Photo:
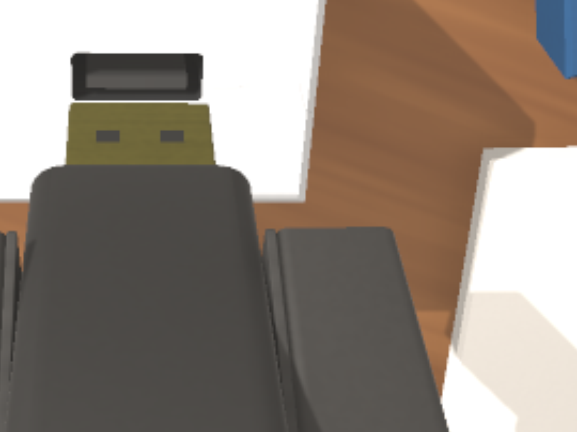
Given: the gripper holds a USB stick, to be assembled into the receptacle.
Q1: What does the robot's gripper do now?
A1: Swing the USB stick's tail end 3 degrees toward the camera, pivoting on its tip. Move the USB stick 1.0 mm away from the camera. Then slide it straight in.
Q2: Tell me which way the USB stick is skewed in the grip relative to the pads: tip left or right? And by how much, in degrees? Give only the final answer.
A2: right, 1 degree
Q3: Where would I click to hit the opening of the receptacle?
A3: (137, 77)
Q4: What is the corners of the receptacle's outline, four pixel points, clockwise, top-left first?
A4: (70, 52), (203, 53), (201, 100), (71, 100)
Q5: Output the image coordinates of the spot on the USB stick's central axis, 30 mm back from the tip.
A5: (144, 355)
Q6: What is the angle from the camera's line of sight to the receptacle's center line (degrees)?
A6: 26 degrees
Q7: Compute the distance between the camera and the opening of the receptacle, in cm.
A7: 11.8 cm
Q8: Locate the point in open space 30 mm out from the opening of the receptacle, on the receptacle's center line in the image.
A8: (147, 254)
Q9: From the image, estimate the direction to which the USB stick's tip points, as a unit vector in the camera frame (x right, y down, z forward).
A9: [-0.02, -0.58, 0.82]
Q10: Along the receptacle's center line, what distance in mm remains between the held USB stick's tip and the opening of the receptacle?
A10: 11.3 mm
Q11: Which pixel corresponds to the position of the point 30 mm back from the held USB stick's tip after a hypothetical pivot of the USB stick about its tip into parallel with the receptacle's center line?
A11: (151, 337)
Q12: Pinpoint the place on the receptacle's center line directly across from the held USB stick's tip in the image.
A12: (140, 134)
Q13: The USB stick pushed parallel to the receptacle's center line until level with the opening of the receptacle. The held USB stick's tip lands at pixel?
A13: (135, 67)
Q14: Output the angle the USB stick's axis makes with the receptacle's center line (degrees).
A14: 3 degrees
